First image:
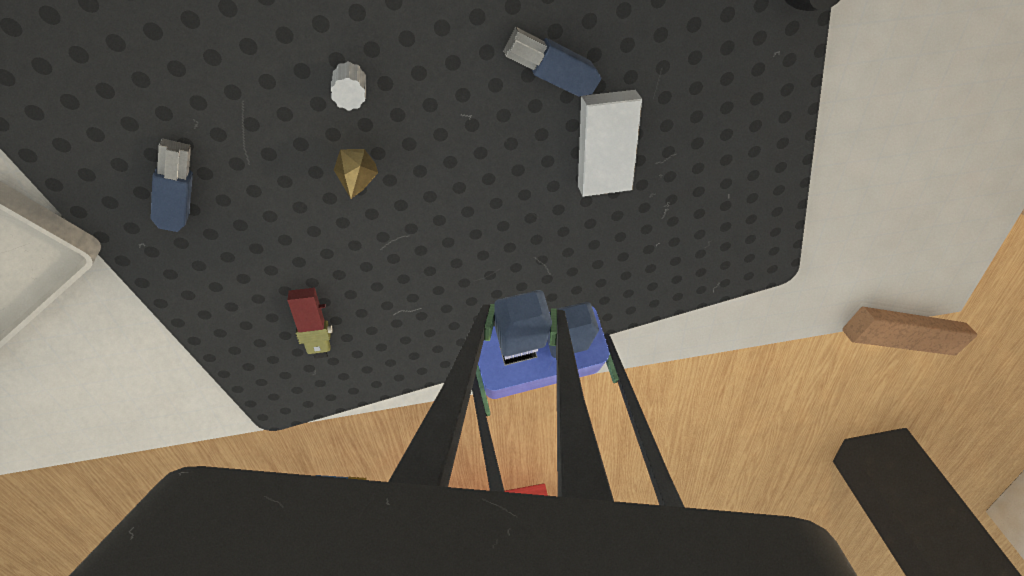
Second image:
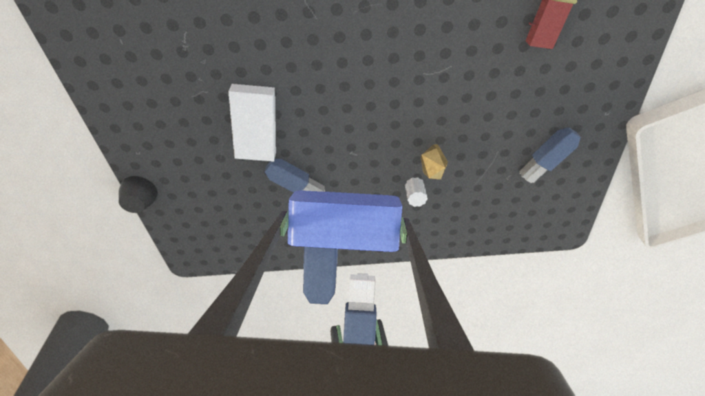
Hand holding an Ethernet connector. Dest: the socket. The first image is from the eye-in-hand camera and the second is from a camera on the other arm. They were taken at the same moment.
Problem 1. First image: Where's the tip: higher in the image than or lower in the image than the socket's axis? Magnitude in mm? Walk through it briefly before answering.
Tip at [519, 346], socket at [518, 351]
Gap along the axis ≈ 16.8 mm
Pushed straight in, it lands at [517, 357]
Its miss has a component of 5.5 px toward the bottom of the picture
Scale that way ≈ 2.62 px/mm
Offset = 5.5 / 2.62 = 2.1 mm
Final answer: 2.1 mm lower
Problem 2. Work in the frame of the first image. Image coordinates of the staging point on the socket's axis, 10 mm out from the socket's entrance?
[519, 345]
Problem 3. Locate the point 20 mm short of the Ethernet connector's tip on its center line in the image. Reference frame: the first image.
[520, 331]
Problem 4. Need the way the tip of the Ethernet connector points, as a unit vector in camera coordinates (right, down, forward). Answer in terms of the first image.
[-0.02, 0.33, 0.94]
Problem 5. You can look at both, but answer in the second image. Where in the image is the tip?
[362, 277]
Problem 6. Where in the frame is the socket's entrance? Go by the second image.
[363, 241]
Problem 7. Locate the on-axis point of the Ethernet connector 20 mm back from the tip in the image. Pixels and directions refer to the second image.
[360, 317]
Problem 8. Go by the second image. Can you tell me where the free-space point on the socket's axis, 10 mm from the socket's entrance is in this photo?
[361, 262]
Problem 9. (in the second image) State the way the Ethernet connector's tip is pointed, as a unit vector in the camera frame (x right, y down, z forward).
[0.06, -0.98, -0.21]
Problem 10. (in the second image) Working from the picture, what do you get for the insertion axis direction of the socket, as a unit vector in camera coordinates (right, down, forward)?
[0.06, -0.98, -0.21]
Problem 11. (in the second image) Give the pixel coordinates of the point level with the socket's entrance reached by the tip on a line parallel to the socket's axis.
[365, 242]
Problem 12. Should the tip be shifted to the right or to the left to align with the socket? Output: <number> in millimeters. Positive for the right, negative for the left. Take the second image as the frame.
-0.9
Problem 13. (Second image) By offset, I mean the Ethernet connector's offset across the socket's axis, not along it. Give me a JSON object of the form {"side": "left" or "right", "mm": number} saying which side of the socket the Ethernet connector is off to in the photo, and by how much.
{"side": "right", "mm": 0.9}
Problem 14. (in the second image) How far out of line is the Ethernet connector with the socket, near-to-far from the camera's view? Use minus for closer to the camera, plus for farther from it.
-1.9 mm
